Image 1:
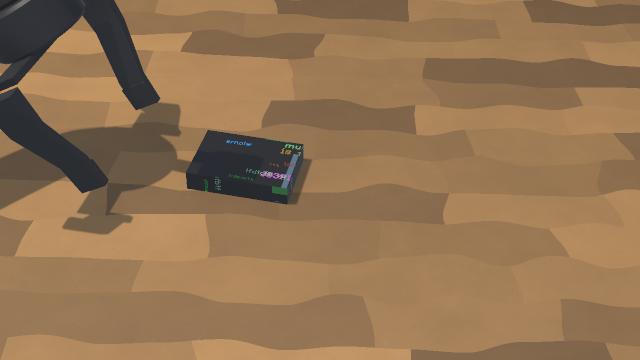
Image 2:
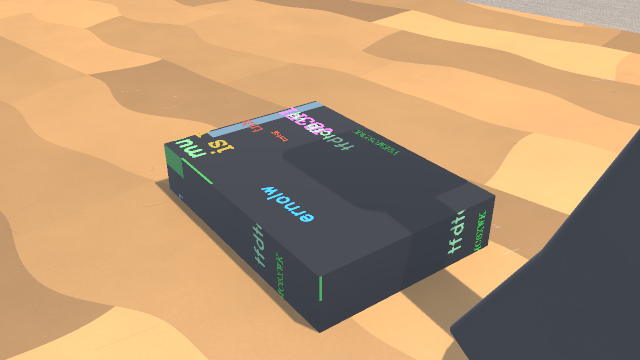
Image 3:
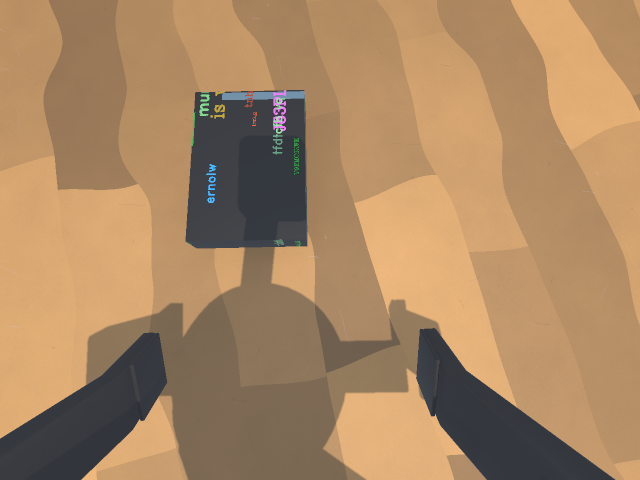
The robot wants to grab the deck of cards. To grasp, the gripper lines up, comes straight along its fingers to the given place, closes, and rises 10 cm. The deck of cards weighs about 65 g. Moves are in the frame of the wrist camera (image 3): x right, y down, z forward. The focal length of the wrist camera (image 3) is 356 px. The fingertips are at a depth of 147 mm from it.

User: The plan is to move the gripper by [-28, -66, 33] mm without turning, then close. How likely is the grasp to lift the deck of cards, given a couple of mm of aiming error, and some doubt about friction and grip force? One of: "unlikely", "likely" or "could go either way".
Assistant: likely

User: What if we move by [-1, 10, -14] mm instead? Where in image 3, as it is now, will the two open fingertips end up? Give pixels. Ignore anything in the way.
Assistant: [146, 396] and [426, 392]
